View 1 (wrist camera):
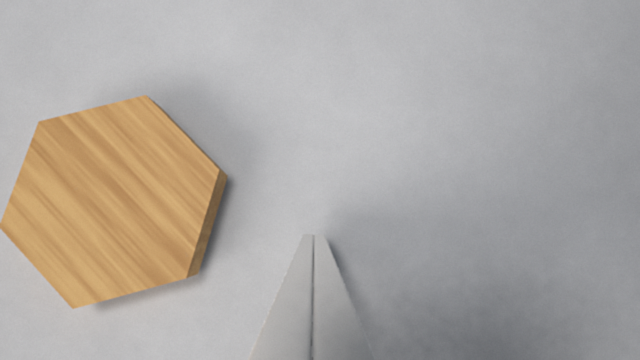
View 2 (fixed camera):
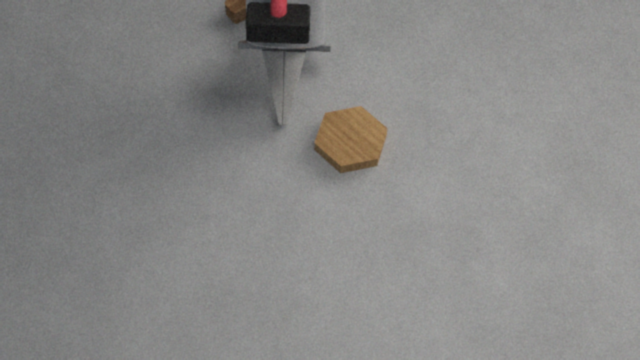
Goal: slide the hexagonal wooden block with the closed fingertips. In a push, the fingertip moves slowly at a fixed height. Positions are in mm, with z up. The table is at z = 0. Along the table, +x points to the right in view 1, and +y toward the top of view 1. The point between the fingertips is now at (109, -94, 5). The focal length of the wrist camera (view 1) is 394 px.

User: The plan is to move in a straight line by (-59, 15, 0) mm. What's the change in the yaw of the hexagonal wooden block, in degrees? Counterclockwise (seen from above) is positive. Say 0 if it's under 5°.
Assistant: 0
